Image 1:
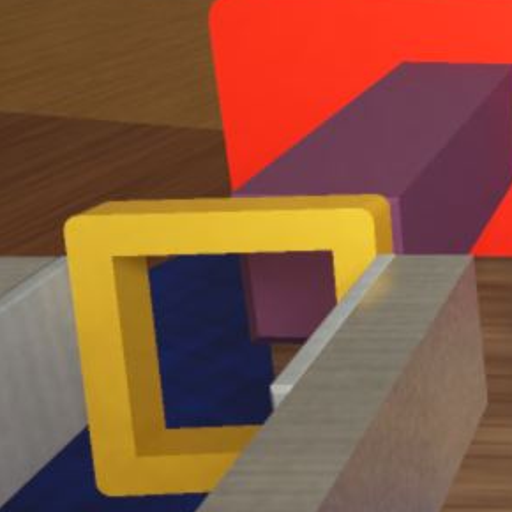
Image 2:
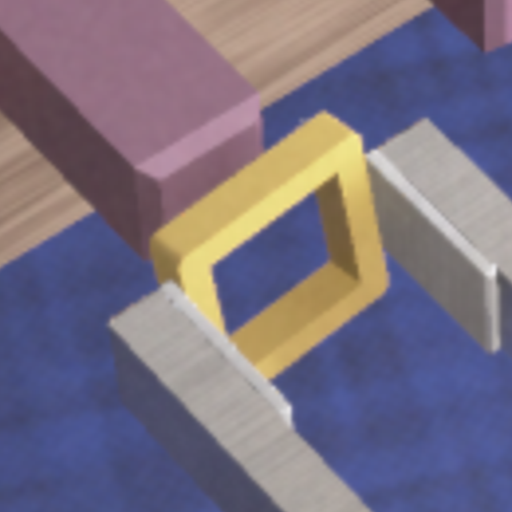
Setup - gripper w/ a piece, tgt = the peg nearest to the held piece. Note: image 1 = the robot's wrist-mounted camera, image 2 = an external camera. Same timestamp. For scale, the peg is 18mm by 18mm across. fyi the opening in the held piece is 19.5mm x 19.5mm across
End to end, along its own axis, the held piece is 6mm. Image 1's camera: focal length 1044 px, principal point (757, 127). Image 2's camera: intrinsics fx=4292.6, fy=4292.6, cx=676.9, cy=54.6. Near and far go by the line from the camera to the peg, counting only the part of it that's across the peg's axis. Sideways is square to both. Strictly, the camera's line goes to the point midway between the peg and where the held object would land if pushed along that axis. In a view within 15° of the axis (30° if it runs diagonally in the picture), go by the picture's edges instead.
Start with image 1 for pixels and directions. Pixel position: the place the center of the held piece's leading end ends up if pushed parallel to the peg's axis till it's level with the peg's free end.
(302, 283)
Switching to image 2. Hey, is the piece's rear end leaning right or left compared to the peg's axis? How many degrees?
7° right
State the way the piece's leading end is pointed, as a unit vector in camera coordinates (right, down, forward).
[-0.70, -0.46, 0.55]
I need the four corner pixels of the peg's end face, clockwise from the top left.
(159, 180), (256, 121), (261, 195), (166, 253)
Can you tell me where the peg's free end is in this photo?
(211, 188)
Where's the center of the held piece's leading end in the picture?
(255, 251)
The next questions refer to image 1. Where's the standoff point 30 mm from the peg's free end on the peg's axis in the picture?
(164, 448)
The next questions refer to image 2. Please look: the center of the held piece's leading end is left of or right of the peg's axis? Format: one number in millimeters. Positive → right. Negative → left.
-1.5
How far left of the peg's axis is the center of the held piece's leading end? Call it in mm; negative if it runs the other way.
1.5
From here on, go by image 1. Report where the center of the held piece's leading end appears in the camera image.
(258, 331)
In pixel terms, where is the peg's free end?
(315, 280)
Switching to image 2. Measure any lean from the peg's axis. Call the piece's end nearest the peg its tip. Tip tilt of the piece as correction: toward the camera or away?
As correction, the tip should be tilted 6° toward the camera.
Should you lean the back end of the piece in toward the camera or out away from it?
away
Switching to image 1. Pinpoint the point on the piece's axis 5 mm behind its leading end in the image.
(236, 351)
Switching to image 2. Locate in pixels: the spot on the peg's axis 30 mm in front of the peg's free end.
(368, 348)
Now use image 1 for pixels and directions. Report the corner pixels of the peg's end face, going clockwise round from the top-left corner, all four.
(242, 218), (374, 221), (386, 339), (258, 336)
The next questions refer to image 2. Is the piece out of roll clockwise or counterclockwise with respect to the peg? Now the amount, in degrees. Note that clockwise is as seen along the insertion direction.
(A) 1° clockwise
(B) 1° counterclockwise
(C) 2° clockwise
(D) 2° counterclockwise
D
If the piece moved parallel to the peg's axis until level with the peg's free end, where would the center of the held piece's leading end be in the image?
(201, 196)
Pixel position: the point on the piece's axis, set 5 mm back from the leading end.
(283, 272)
